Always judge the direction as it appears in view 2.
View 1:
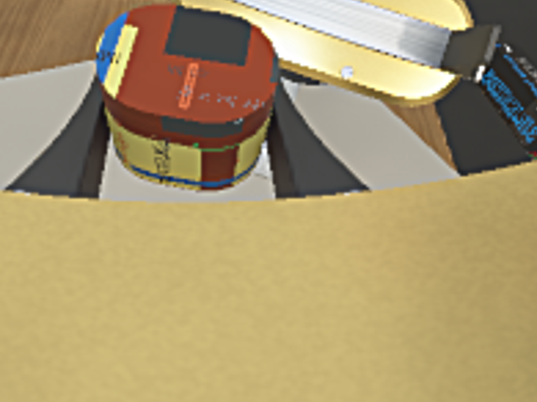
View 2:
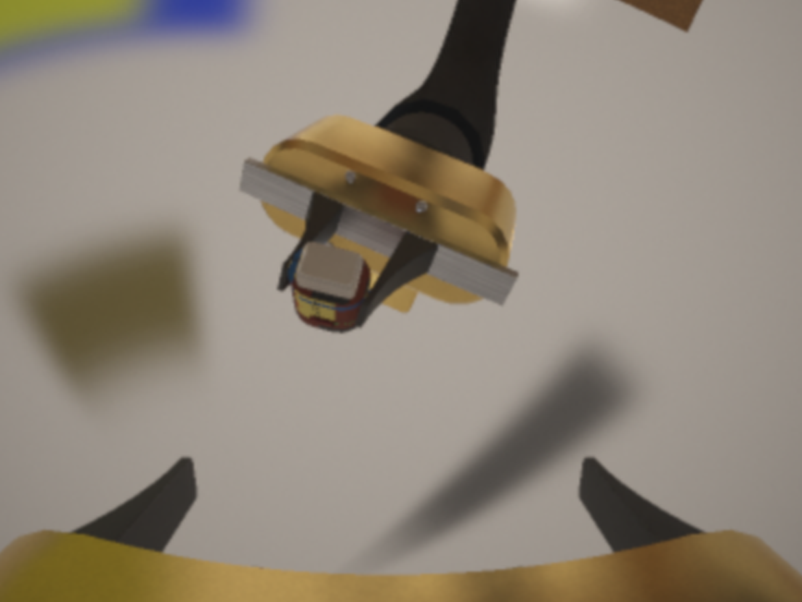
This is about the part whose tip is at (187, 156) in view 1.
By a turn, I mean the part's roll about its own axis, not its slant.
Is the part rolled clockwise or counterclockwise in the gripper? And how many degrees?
counterclockwise, 12°
